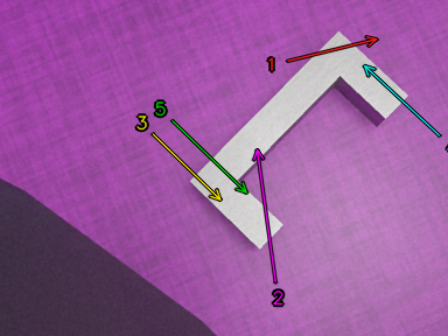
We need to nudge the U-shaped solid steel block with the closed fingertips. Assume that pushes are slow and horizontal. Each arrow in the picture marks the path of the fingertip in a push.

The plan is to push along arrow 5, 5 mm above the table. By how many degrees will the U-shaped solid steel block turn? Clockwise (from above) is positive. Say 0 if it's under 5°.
-23
